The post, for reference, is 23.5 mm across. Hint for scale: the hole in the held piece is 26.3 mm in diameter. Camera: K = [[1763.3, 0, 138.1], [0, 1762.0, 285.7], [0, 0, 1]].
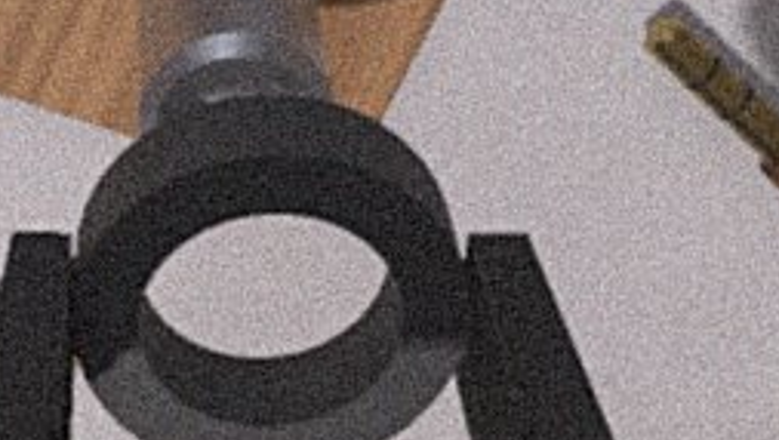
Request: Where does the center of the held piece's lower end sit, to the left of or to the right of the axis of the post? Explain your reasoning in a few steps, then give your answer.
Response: Leading end at (263, 257), post at (237, 130)
Gap along the axis ≈ 25.6 mm
Pushed straight on, it lands at (250, 134)
Its miss has a component of 12.4 px to the right
Scale that way ≈ 8.57 px/mm
Offset = 12.4 / 8.57 = 1.4 mm
Final answer: right

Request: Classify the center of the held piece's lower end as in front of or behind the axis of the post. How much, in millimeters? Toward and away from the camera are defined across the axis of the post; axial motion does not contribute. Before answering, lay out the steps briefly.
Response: Leading end at (263, 257), post at (237, 130)
Gap along the axis ≈ 25.6 mm
Pushed straight on, it lands at (250, 134)
Its miss has a component of 5.6 px away from the viewer
Scale that way ≈ 7.39 px/mm
Offset = 5.6 / 7.39 = 0.8 mm
Final answer: 0.8 mm behind
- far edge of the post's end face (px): (244, 200)
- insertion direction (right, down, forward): [0.00, -0.58, 0.82]
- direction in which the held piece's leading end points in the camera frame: [0.00, -0.58, 0.82]
